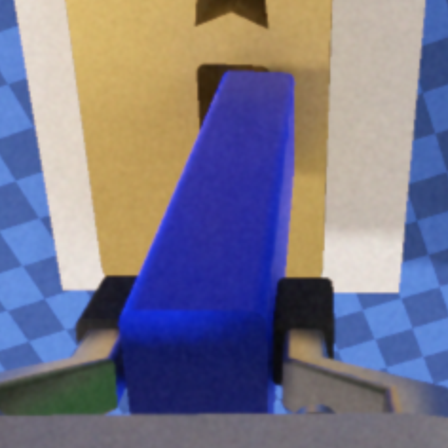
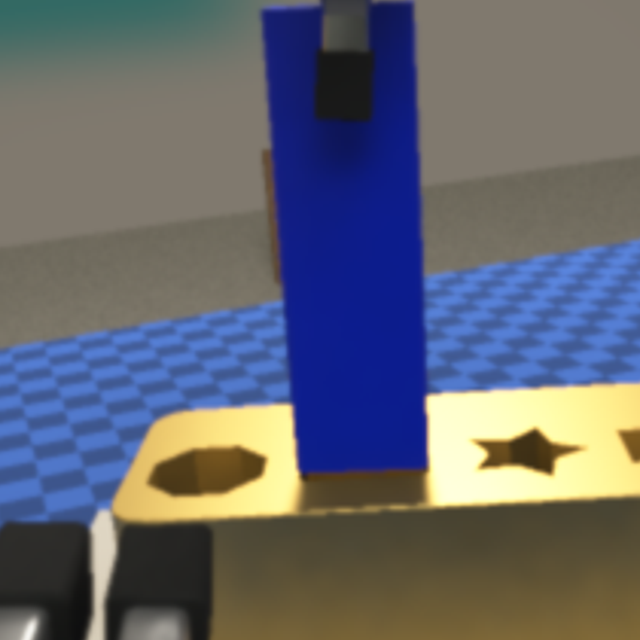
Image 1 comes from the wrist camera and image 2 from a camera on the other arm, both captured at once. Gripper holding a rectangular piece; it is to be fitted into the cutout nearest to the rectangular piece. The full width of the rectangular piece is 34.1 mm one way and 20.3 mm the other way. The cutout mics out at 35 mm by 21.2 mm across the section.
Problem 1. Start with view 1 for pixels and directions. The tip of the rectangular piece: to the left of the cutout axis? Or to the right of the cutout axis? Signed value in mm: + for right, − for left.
8
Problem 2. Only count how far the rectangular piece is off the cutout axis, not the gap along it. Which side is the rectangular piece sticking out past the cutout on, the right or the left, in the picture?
right
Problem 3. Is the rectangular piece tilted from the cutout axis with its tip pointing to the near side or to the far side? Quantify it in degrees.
1° to the far side
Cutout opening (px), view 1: (234, 120)
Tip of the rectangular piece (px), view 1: (259, 127)
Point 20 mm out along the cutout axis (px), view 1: (226, 148)
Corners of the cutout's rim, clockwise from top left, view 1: (195, 62), (270, 65), (270, 173), (201, 171)
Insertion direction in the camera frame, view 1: [-0.06, -0.44, 0.90]
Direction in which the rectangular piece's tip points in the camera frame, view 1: [-0.06, -0.42, 0.90]
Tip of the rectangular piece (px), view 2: (363, 454)
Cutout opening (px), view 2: (365, 461)
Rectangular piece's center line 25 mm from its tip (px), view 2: (358, 363)
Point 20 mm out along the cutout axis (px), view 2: (359, 390)
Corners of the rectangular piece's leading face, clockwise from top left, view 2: (300, 441), (428, 436), (431, 468), (294, 473)
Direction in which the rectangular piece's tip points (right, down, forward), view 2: [0.05, 0.95, 0.32]
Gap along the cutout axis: 5 mm
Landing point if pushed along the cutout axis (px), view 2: (365, 473)
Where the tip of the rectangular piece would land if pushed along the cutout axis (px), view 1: (261, 120)
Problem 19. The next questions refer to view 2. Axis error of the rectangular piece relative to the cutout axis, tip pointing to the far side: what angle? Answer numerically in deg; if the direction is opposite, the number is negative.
0
